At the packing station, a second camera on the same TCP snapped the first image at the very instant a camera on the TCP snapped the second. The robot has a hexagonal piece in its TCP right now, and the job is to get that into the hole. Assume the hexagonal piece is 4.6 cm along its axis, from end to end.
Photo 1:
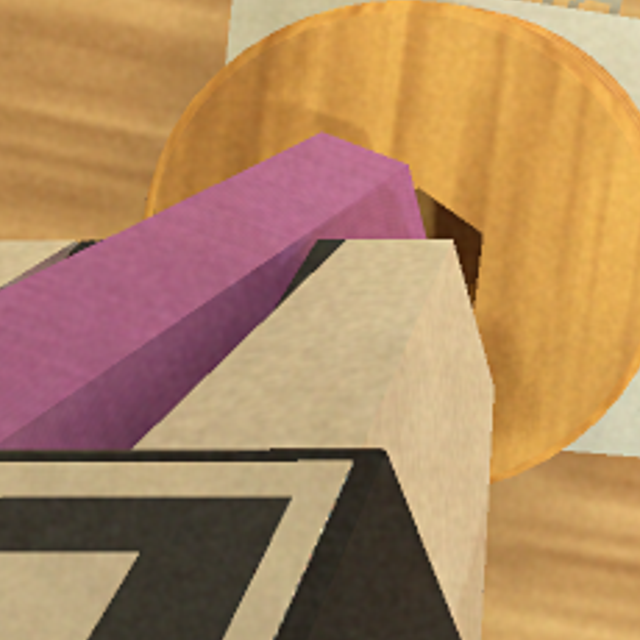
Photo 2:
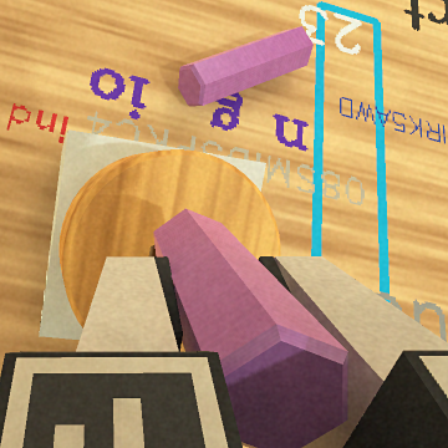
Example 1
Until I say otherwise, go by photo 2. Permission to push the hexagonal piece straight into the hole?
No. Swing the hexagonal piece's rear end 7.9° right and 8.4° toward the top of the picture, pivoting on its tip. Roll it 17.0° clockwise, as seen from its rear end. Shift the hexagonal piece 1.6 mm right and 7.3 mm toward the bottom of the picture. Then slide it straight in.
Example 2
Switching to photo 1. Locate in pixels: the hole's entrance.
[410, 263]
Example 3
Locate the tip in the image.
[349, 212]
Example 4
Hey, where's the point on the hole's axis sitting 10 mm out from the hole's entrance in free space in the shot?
[380, 288]
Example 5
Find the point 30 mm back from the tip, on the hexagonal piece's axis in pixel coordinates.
[110, 379]
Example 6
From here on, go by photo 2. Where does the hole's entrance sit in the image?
[176, 267]
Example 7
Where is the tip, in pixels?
[187, 244]
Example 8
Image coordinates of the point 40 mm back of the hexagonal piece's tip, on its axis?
[261, 364]
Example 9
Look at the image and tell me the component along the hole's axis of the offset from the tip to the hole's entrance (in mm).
12.0 mm
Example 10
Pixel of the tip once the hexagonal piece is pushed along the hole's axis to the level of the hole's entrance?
[169, 234]
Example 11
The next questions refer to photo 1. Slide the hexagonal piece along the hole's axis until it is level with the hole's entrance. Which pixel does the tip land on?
[389, 191]
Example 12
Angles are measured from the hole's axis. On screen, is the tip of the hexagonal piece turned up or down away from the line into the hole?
up
